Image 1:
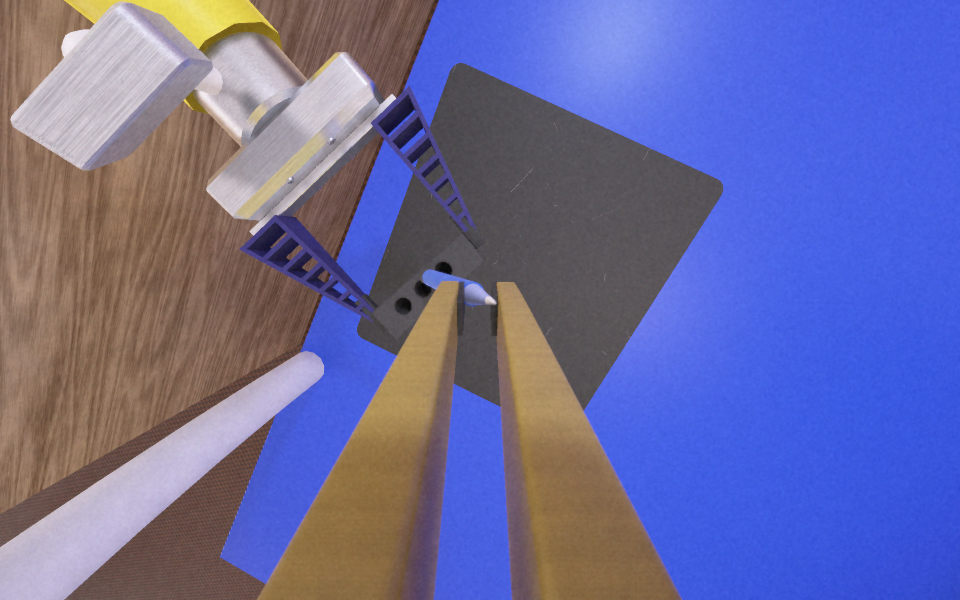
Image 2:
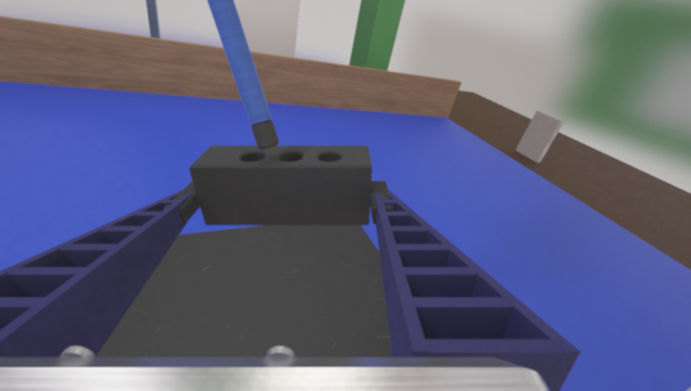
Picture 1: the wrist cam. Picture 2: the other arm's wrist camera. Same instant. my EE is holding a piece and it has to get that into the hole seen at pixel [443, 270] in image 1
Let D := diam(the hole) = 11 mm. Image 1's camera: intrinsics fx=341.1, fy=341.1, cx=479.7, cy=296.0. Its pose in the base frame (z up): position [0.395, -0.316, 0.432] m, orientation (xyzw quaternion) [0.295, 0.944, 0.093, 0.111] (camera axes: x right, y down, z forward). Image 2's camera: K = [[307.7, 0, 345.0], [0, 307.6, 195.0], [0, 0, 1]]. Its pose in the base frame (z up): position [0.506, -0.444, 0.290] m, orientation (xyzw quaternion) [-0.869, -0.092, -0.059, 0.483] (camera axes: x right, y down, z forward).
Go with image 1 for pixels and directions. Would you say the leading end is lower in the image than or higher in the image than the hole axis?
lower

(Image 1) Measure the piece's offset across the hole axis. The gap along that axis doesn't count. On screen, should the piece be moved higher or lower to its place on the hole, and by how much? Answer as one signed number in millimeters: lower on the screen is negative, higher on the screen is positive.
+3 mm

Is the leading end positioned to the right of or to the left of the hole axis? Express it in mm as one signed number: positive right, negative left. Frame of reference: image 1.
-10

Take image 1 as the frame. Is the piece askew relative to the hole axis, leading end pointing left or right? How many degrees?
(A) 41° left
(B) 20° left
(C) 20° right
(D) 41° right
B

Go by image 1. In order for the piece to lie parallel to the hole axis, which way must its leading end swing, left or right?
right

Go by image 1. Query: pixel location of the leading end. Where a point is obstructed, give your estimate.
(426, 276)

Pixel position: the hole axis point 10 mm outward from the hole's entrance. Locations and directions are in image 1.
(441, 271)

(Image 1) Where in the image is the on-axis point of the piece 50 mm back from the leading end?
(446, 284)

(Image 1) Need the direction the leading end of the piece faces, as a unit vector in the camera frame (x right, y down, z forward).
[-0.34, -0.13, 0.93]

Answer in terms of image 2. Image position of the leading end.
(269, 147)

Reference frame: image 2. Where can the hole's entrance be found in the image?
(252, 156)

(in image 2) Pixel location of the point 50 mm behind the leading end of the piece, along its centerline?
(227, 22)

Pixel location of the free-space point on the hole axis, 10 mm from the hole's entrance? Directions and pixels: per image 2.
(249, 135)

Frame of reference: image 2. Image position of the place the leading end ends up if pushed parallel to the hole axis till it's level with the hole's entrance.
(271, 159)

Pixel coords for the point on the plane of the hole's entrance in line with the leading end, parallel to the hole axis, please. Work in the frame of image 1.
(428, 275)

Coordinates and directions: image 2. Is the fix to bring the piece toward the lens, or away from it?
Away from the lens, 7 mm.

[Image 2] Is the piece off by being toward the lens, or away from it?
Toward the lens, 7 mm.
